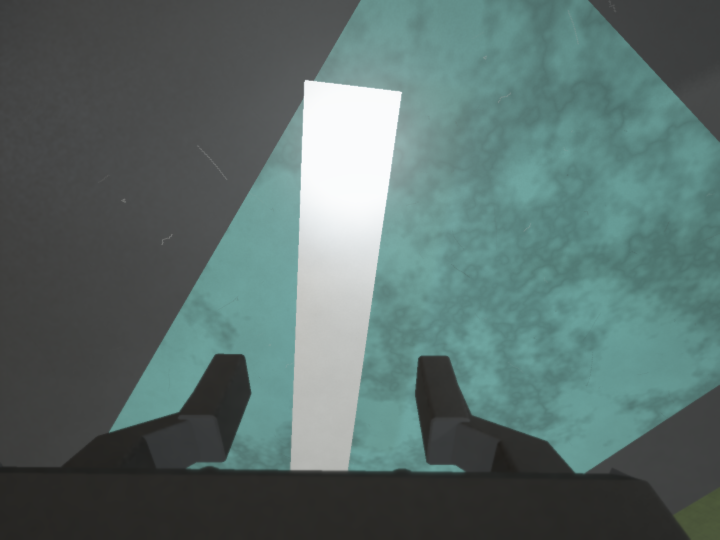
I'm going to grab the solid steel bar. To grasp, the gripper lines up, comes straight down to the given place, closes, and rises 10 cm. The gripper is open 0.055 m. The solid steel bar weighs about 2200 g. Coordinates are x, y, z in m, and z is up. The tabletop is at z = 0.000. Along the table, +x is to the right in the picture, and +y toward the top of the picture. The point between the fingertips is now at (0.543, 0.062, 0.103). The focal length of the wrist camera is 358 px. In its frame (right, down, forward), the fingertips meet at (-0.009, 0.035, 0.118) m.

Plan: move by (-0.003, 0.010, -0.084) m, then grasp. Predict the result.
It swings in the fingers, since they grip too far from its center of mass.

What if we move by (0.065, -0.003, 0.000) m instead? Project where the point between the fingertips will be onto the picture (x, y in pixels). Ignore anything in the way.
(530, 383)

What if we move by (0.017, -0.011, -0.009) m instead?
(380, 382)
